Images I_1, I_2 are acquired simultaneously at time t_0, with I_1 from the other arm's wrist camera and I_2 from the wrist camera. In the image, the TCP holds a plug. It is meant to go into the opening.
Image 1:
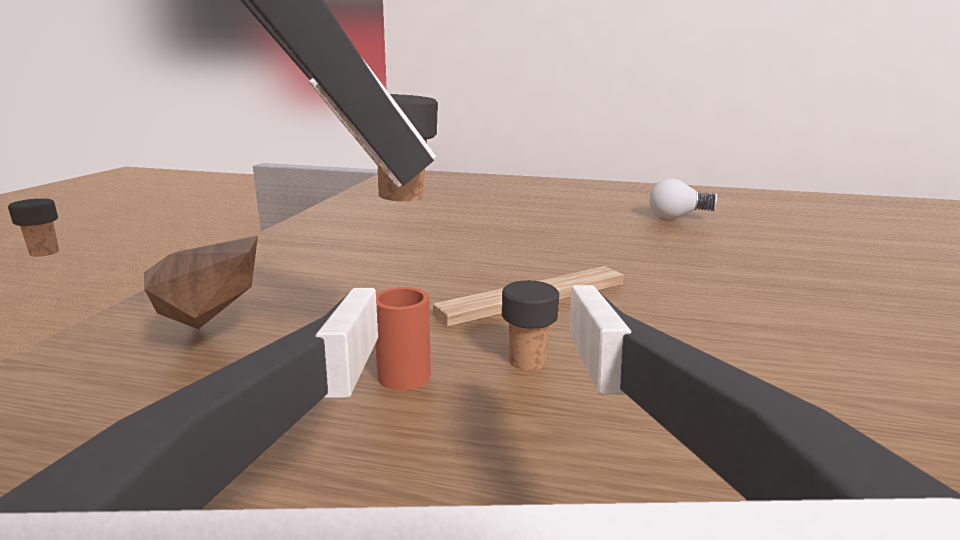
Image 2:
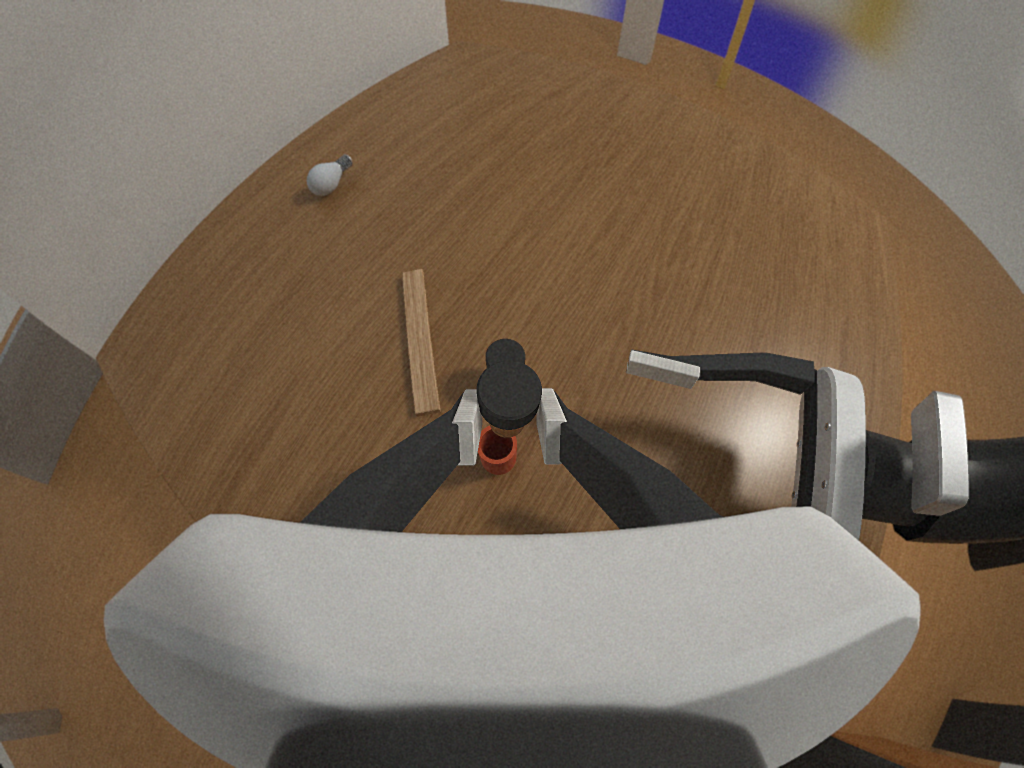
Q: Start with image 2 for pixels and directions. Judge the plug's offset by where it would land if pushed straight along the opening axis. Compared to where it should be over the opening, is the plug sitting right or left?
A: right
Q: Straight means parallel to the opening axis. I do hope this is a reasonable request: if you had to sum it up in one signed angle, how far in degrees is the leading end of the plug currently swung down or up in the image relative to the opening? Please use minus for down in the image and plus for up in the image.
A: -3°
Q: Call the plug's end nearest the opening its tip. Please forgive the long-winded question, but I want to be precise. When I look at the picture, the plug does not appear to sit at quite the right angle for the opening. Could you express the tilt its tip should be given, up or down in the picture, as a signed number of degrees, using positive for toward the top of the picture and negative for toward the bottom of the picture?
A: +3°
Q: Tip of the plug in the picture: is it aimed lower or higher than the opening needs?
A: lower
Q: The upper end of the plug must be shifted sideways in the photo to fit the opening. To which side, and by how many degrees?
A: Left, 2°
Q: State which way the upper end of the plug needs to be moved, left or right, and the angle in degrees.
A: Left, 2 degrees
